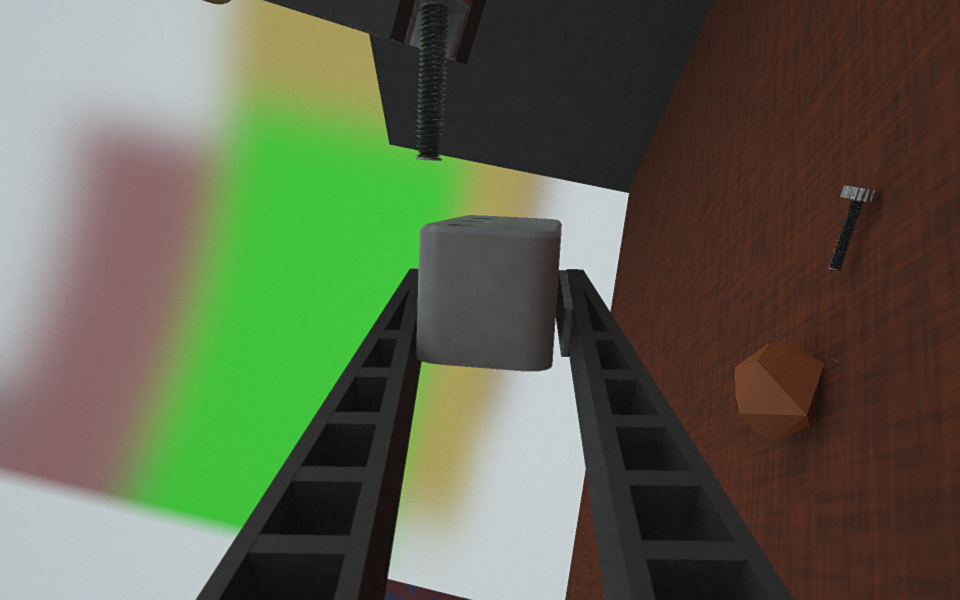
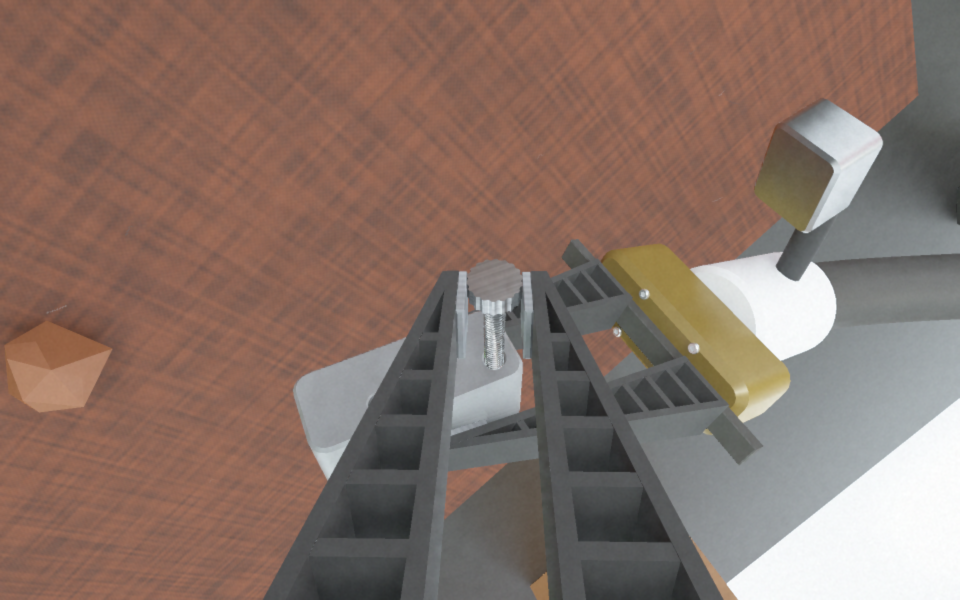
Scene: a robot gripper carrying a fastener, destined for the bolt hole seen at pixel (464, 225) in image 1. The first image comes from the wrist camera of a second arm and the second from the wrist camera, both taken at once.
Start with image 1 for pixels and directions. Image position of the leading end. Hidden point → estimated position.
(428,160)
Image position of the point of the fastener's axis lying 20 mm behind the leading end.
(432,64)
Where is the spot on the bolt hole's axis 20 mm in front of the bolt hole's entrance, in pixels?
(468,128)
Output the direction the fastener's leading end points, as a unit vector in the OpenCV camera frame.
[-0.06, 0.98, 0.18]
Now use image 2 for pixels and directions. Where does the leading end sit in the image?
(494,361)
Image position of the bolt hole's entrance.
(494,357)
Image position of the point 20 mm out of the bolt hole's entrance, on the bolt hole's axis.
(494,321)
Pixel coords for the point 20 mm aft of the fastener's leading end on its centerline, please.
(494,321)
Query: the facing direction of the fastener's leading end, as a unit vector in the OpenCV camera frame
[0.01, 0.63, 0.77]
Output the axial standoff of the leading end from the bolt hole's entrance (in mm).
13.5
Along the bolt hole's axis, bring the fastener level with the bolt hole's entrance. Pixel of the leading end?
(493,385)
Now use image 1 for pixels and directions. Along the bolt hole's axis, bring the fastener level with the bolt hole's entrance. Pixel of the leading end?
(426,222)
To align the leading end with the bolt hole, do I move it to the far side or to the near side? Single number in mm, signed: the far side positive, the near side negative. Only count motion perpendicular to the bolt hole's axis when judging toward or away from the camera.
-6.0
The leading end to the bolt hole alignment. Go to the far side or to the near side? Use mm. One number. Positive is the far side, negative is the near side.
-6.0
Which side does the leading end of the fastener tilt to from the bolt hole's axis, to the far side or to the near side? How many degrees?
0.6° to the far side
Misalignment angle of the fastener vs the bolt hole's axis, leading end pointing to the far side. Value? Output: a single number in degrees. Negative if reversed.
0.6
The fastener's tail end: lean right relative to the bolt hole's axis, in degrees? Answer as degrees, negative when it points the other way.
0.7
